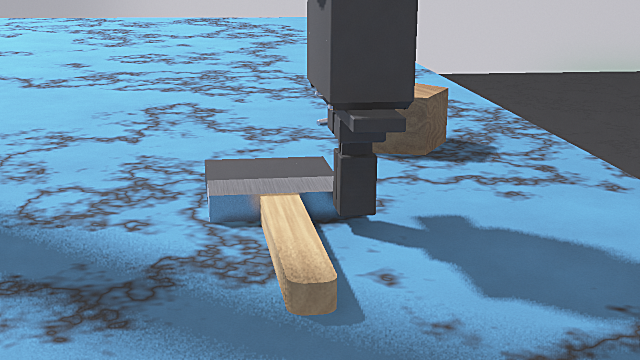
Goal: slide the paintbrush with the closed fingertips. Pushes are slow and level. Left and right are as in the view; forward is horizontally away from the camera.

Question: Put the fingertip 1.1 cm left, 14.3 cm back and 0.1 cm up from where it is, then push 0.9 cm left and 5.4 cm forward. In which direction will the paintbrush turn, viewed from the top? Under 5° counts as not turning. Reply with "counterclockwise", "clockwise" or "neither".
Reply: neither
